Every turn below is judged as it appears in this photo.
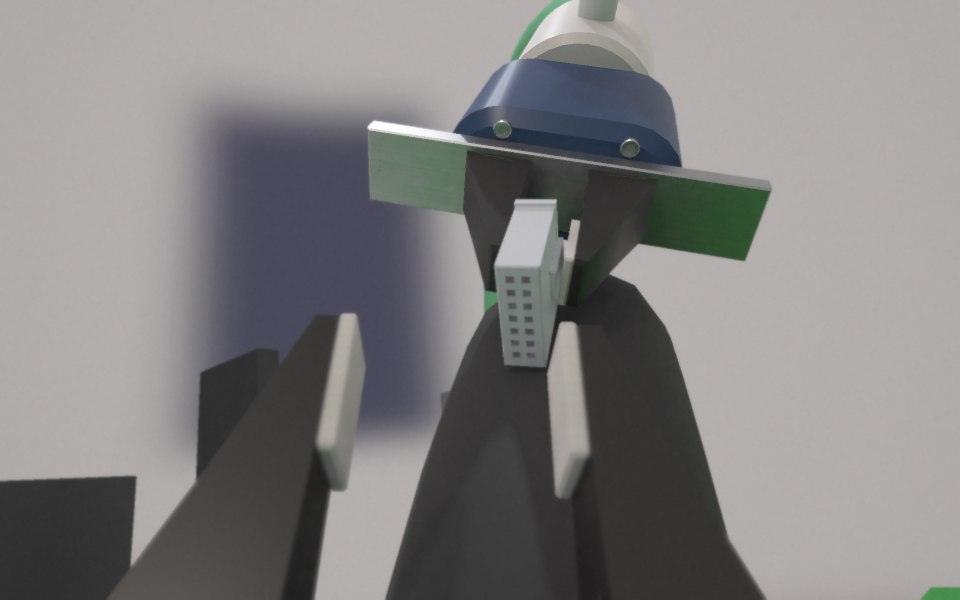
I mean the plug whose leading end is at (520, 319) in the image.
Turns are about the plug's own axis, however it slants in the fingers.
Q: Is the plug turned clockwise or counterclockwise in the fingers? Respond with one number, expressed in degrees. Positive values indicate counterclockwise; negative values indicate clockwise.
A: 10
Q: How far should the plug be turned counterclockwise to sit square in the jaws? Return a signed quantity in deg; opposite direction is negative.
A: -10
